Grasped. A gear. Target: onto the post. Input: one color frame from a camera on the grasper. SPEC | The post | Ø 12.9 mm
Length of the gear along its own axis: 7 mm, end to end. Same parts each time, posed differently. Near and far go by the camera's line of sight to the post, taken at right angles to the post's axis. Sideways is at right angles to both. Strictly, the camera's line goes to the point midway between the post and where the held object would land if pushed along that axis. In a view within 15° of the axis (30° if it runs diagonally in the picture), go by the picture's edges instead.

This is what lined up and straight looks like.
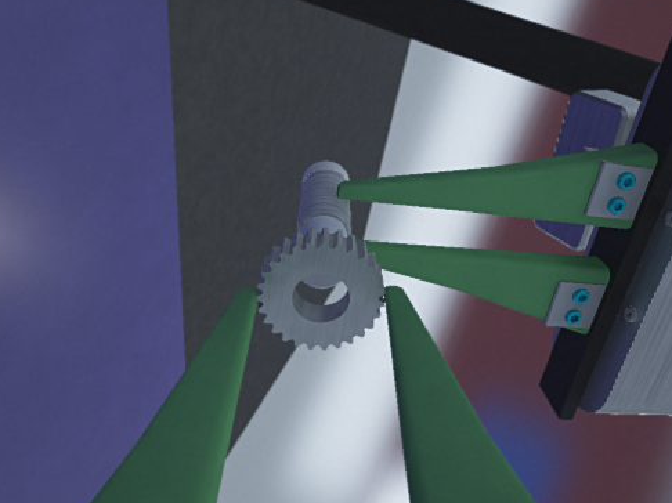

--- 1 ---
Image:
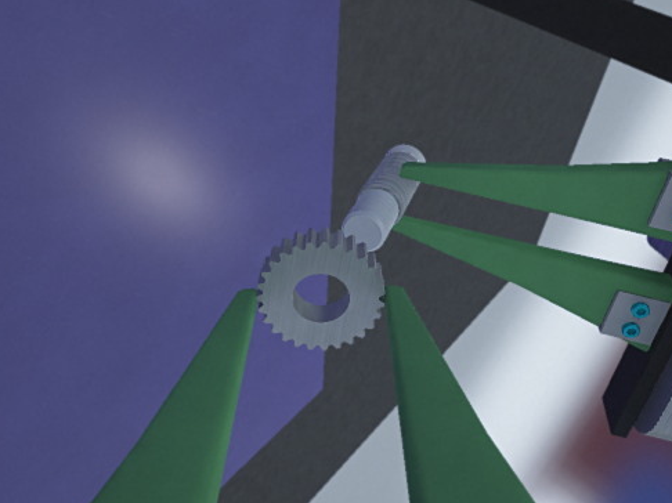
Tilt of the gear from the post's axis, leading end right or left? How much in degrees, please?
Left, 16°

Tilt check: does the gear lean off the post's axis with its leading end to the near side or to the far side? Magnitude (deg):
Far side, 9°

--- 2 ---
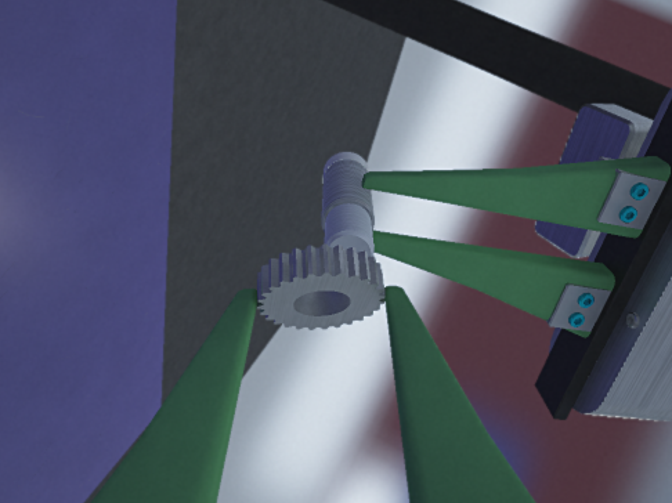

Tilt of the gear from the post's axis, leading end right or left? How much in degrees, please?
Left, 4°

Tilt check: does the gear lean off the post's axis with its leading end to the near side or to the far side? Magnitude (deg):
Near side, 30°

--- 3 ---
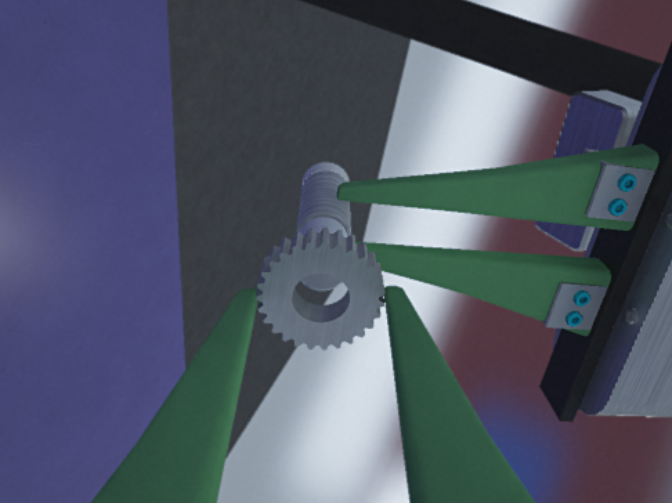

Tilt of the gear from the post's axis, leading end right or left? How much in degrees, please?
0°

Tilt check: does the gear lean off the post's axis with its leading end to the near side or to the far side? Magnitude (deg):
0°

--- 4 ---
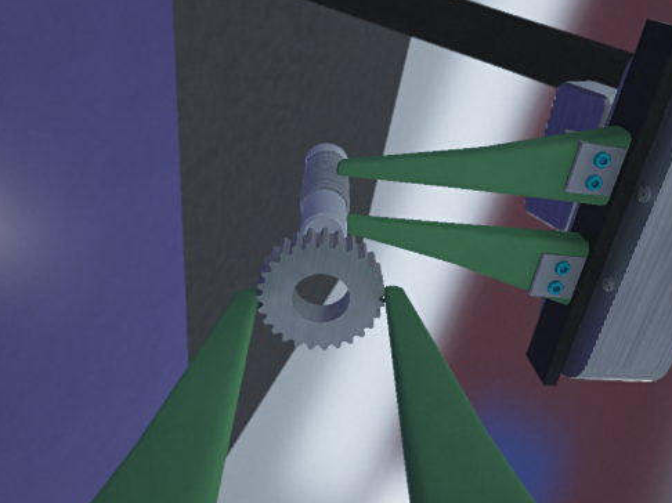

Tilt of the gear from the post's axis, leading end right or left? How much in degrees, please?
0°

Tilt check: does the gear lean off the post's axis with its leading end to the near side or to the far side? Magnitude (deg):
0°

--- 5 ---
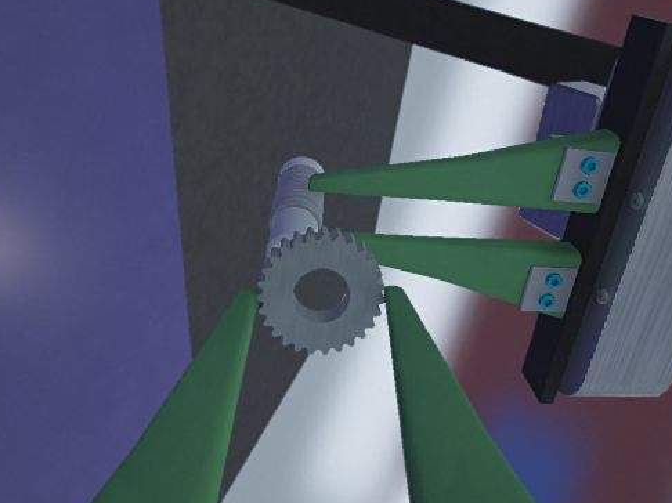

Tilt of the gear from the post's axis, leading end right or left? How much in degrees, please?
Left, 3°

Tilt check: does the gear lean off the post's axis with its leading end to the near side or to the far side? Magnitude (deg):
Far side, 11°

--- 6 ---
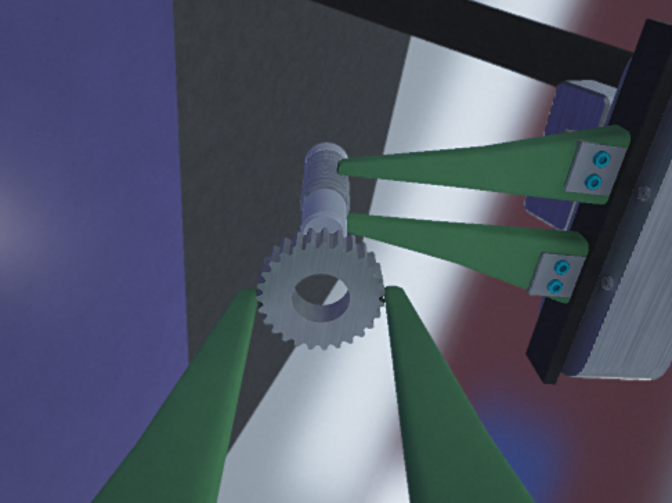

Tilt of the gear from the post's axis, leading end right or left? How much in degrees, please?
0°

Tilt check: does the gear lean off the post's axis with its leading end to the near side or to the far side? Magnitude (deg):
0°

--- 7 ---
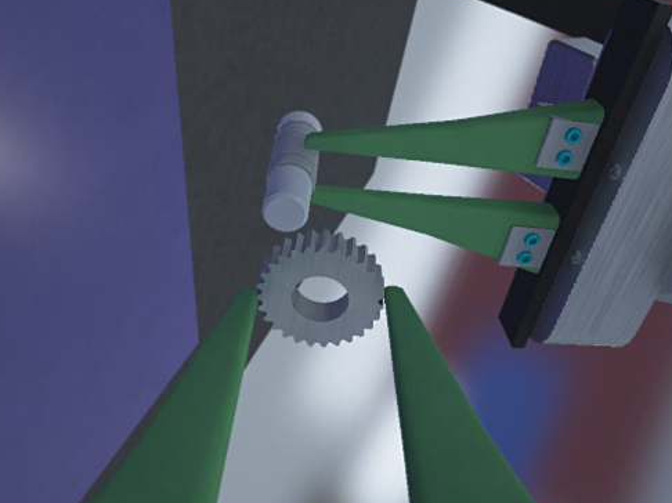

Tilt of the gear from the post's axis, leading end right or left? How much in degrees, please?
Right, 2°

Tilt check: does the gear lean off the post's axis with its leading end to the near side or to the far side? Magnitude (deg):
Far side, 1°
